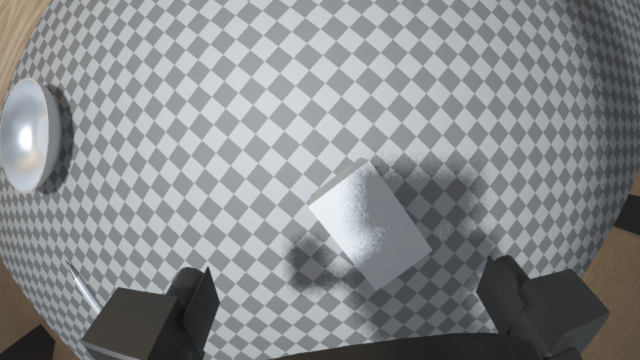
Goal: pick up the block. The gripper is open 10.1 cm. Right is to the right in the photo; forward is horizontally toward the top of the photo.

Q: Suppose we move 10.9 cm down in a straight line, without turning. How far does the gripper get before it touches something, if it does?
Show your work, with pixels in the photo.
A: Path of the gripper's tip: (354, 287) to (338, 212)
Height above the table: 16.9 cm to 6.0 cm
Nothing is in the way.
Answer: All the way
